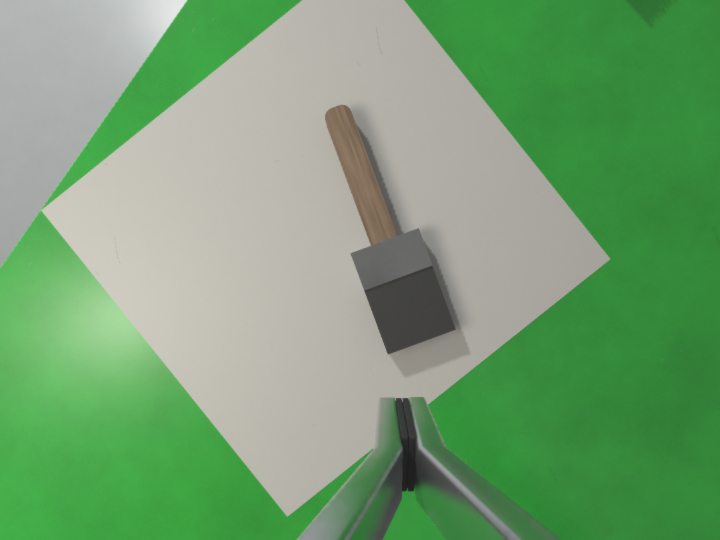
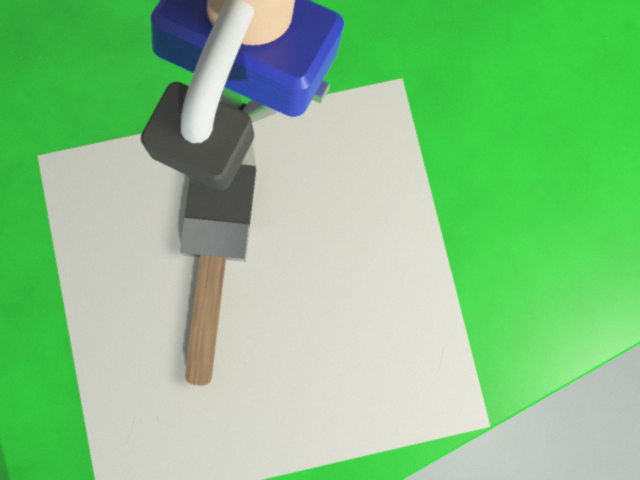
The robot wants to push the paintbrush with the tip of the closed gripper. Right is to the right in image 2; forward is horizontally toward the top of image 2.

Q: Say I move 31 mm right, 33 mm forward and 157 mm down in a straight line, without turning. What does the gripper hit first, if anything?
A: Nothing
